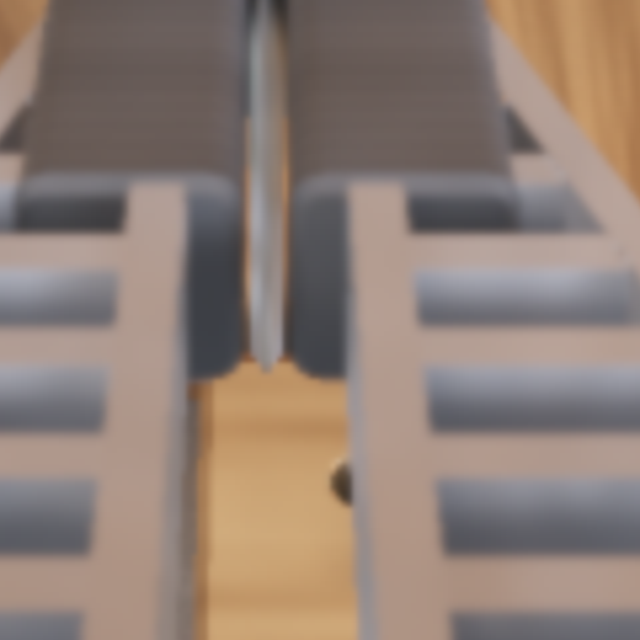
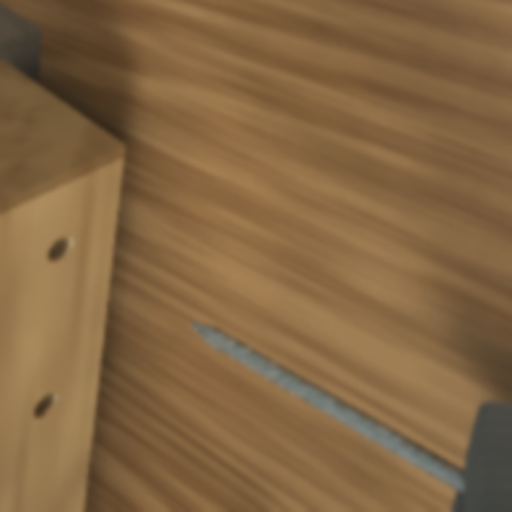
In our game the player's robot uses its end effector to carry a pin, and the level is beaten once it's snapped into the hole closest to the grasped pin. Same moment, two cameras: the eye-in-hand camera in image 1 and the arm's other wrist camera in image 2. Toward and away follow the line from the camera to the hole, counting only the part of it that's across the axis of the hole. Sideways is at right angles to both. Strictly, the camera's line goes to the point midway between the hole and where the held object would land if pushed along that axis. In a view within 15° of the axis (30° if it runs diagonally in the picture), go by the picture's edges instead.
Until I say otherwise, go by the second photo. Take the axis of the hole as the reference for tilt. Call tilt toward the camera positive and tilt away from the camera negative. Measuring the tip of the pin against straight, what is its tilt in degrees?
+5°
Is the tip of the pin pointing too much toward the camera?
Yes
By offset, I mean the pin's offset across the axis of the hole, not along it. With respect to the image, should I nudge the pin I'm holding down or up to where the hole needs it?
down
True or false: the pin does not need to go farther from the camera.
False
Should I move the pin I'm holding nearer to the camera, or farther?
I should move it farther.
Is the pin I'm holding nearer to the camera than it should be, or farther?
It's nearer than it should be.
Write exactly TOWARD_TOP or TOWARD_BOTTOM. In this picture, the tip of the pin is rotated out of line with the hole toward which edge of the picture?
TOWARD_BOTTOM
